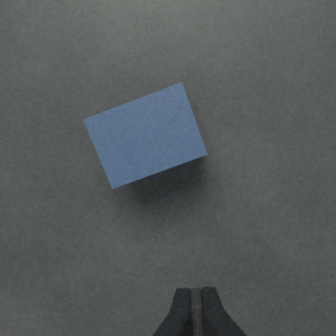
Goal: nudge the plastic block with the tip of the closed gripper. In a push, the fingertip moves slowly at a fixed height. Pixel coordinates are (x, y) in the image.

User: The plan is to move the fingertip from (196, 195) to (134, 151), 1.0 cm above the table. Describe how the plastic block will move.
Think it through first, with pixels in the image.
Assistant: In the image, it goes mostly left.
The center of mass is at (149, 133).
The push's line passes below the center of mass.
Pushing left, below the center of mass, turns it clockwise.
Answer: It slides, and turns clockwise by about 20° (seen from above).
